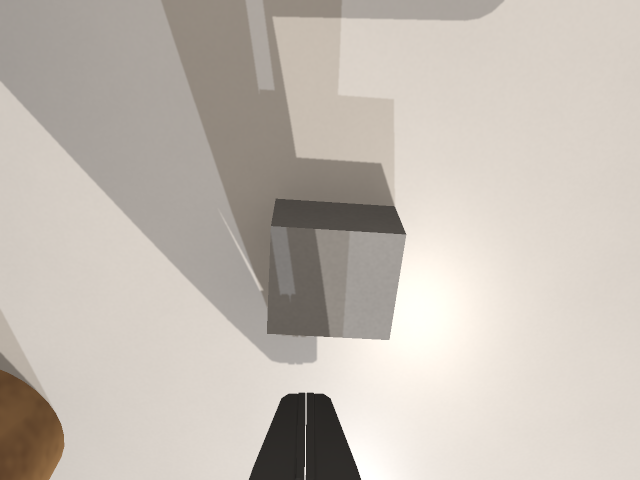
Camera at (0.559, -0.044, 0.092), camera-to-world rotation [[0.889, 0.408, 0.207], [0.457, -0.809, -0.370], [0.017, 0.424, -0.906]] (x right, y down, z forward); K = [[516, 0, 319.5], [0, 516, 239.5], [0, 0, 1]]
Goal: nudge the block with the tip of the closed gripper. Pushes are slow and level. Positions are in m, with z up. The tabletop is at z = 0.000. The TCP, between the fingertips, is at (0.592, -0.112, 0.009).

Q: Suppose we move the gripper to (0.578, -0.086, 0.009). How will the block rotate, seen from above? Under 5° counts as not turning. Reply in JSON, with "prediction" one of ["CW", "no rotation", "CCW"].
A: {"prediction": "CW"}

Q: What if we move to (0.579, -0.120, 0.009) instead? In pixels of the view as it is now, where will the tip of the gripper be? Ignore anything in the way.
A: (232, 403)
